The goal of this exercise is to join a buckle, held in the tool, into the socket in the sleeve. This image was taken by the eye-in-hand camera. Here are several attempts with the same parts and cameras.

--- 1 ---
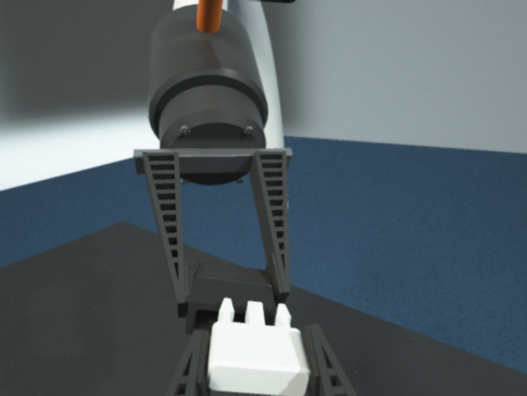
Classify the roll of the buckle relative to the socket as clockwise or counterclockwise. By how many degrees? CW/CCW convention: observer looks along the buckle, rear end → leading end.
Clockwise, 0.3°

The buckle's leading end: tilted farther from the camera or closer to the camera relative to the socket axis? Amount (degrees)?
Farther, 3.9°

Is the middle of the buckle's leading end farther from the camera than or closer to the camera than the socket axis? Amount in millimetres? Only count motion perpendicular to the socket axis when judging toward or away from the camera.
Closer, 6 mm

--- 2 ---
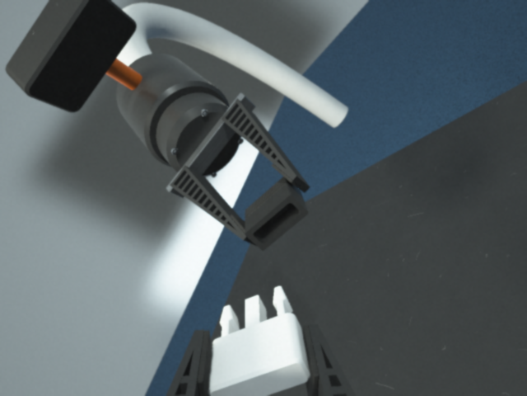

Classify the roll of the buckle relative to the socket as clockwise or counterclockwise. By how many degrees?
Clockwise, 19.8°

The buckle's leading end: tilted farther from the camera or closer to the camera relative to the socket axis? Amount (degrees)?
0.0°

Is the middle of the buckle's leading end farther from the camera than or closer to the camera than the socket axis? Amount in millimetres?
Farther, 1 mm

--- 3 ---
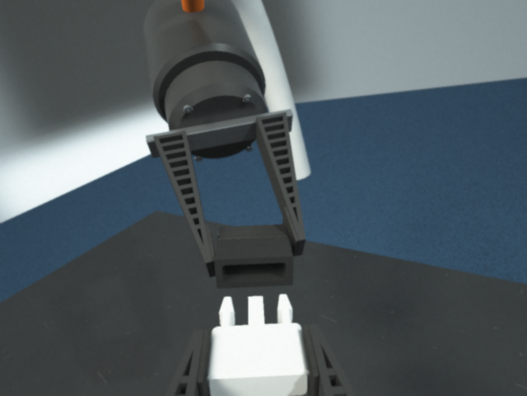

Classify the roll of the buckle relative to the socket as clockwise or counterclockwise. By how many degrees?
0.0°

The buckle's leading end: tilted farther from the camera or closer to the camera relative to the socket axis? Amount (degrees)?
0.0°

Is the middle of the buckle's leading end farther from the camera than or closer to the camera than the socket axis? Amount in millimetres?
0 mm

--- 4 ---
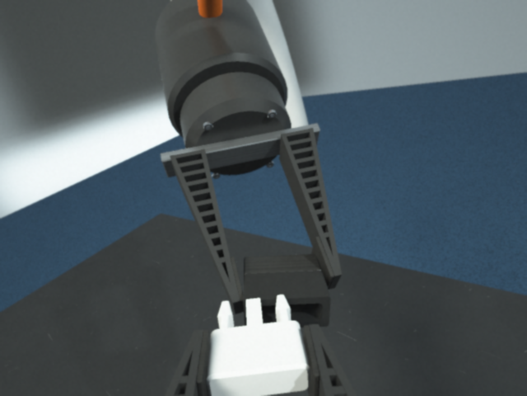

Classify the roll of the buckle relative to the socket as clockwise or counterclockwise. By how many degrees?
Counterclockwise, 3.5°

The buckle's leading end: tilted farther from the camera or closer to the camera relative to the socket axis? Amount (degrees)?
Farther, 4.0°

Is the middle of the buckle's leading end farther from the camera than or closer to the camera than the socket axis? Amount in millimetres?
Closer, 6 mm

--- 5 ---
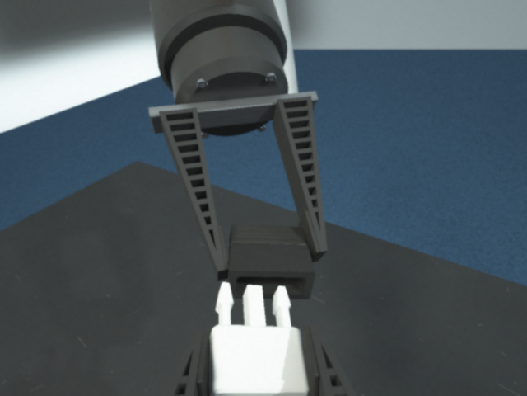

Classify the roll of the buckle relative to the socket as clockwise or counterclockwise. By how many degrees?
Clockwise, 8.8°

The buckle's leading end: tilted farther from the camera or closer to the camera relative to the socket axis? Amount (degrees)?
Closer, 12.6°

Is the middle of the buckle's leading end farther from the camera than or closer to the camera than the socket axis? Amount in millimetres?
Closer, 6 mm

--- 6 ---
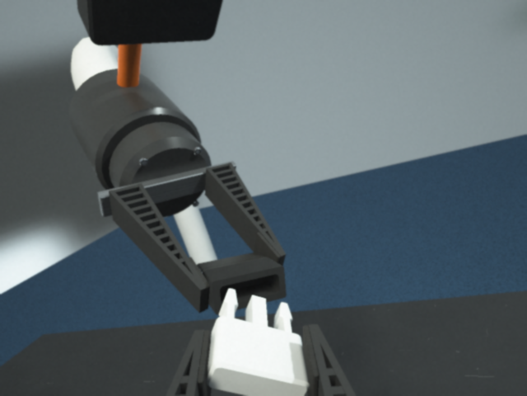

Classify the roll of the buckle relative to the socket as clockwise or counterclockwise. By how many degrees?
Clockwise, 21.1°

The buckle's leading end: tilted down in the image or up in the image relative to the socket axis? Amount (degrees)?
Up, 17.8°

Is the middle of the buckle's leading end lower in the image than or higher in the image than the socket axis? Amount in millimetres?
Higher, 2 mm

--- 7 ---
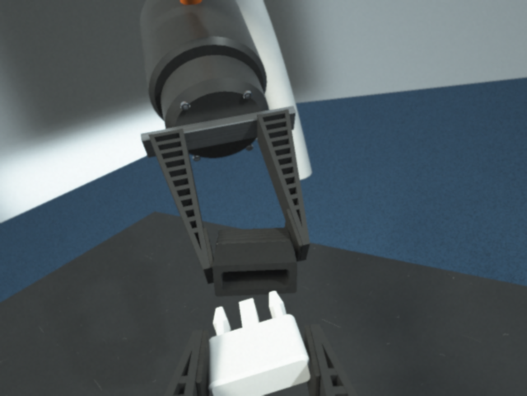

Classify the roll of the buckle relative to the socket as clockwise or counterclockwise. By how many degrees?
Counterclockwise, 11.9°

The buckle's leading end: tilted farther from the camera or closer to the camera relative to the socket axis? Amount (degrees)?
Farther, 4.0°

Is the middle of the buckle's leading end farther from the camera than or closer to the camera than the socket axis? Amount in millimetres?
Farther, 5 mm
